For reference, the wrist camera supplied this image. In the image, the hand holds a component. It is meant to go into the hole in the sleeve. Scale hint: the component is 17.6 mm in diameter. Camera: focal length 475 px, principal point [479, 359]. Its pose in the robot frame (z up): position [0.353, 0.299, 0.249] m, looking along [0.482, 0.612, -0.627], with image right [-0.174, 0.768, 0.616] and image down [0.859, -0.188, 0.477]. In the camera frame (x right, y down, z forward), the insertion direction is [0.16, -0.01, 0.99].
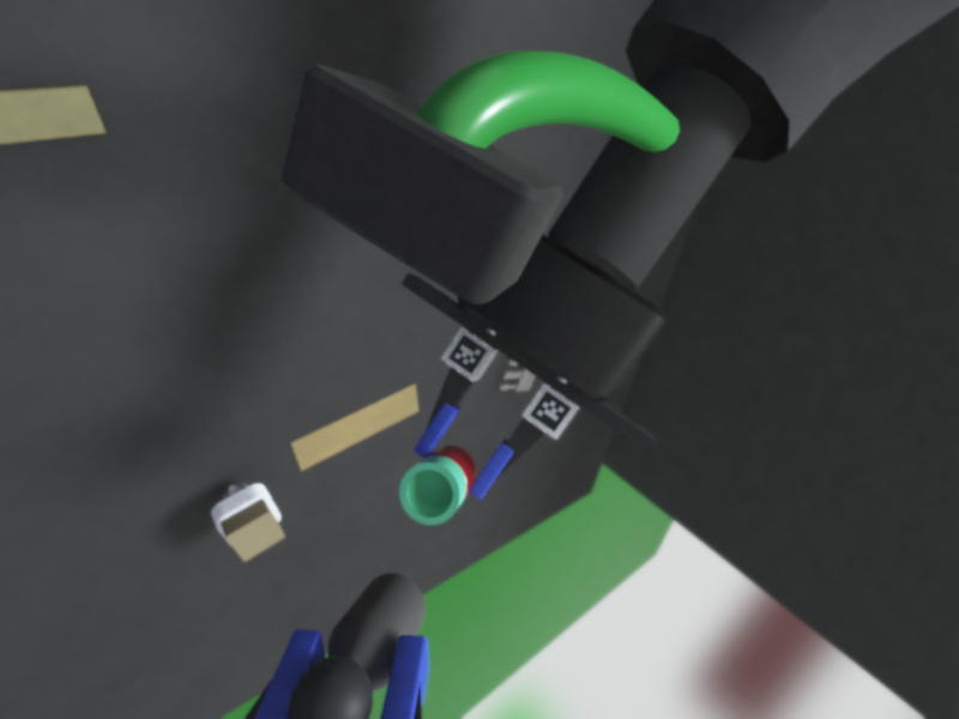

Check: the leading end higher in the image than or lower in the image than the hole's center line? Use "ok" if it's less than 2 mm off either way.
Lower

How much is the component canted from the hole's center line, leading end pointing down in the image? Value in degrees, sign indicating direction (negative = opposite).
-1

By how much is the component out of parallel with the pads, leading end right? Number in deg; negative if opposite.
+7

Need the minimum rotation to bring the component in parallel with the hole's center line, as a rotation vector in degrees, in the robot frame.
[0, -1, -1]

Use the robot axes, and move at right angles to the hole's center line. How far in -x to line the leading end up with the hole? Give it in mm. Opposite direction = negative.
+11.1

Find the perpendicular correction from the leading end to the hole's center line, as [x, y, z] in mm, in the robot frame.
[-11.1, -0.7, -10.4]
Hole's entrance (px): [429, 493]
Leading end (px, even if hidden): [394, 604]
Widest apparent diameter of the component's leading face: 63 px
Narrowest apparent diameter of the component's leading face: 56 px
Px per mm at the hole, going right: 2.5
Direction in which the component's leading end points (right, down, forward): [0.16, -0.02, 0.99]
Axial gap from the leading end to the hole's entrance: 53.7 mm
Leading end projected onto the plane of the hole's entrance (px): [442, 532]
